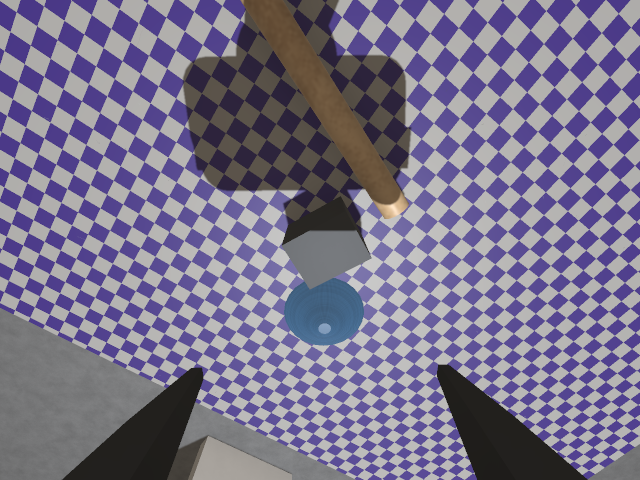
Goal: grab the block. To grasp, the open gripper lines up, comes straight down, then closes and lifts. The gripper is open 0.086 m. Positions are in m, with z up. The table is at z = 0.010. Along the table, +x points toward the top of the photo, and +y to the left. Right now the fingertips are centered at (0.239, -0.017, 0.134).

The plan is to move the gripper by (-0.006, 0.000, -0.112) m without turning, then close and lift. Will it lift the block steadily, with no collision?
No

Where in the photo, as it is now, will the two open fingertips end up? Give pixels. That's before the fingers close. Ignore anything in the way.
(259, 262) and (378, 261)
